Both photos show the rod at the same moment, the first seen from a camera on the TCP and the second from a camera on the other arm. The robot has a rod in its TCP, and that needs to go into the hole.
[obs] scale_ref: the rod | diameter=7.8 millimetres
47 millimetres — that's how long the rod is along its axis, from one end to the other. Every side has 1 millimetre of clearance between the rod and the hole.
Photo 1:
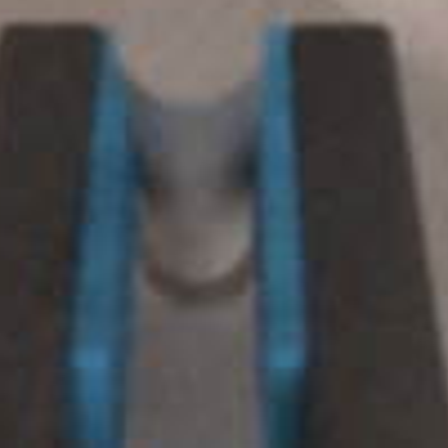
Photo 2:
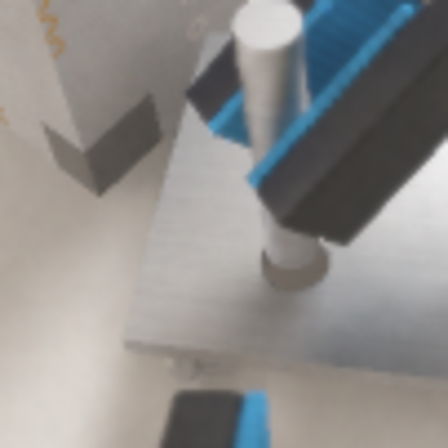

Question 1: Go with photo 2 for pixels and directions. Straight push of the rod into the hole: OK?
Yes. It's lined up and straight, so slide it straight in.
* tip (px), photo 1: [198, 230]
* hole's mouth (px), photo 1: [197, 242]
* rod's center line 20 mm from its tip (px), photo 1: [195, 163]
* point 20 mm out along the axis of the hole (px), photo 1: [194, 177]
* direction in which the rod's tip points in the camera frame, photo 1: [0.00, 0.43, 0.90]
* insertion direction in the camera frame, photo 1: [0.00, 0.43, 0.90]
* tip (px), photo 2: [292, 246]
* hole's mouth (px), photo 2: [295, 260]
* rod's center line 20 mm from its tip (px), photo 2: [282, 163]
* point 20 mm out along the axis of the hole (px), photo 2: [285, 181]
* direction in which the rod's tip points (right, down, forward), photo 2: [-0.02, 0.52, 0.85]
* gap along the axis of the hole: 3.9 mm
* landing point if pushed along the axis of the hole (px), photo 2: [294, 260]
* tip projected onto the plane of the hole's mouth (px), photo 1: [199, 241]
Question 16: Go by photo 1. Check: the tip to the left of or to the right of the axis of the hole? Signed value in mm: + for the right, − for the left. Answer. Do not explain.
0.1
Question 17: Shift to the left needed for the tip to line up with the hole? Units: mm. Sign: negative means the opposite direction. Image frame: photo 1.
0.1
